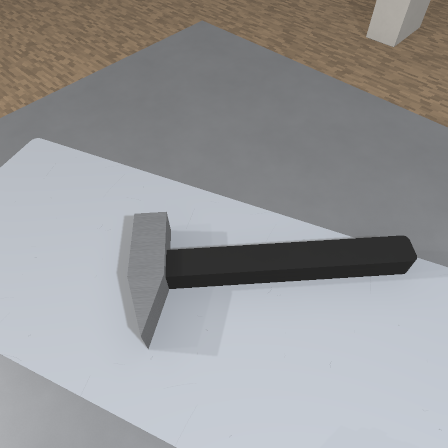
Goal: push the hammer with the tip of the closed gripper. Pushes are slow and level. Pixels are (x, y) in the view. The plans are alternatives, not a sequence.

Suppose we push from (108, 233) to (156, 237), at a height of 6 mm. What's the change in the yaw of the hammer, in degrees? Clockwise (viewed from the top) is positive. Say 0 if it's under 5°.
27

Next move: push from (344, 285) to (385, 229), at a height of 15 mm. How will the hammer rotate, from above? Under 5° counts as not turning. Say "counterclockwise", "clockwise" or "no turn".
counterclockwise

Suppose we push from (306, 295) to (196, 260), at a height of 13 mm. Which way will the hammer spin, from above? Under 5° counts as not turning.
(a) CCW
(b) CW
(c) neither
a

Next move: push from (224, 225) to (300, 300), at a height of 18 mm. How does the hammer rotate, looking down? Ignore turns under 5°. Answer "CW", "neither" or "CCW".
CW

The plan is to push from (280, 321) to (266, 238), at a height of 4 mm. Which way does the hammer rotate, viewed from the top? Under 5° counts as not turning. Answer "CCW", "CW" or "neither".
CCW

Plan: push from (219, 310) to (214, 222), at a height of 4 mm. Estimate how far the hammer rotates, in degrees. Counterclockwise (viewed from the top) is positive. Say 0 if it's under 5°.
61

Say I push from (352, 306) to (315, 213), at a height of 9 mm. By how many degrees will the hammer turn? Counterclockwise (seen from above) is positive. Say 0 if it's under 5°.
28
